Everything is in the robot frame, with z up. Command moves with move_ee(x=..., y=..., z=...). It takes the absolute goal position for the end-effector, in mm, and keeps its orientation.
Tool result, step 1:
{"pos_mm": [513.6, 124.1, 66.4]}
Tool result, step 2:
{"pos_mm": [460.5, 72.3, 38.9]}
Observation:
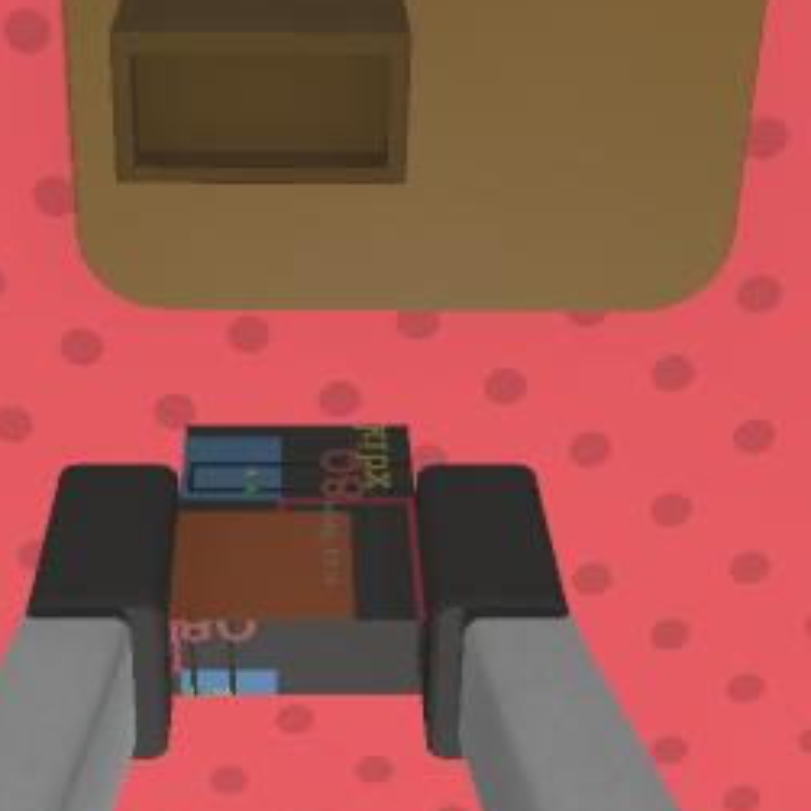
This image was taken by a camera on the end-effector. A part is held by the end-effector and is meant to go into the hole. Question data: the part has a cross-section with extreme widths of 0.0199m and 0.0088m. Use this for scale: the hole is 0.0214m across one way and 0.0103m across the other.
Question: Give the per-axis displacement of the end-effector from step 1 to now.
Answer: [-53.1, -51.8, -27.5]
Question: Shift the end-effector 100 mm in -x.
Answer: move_ee(x=360.5, y=72.3, z=38.9)
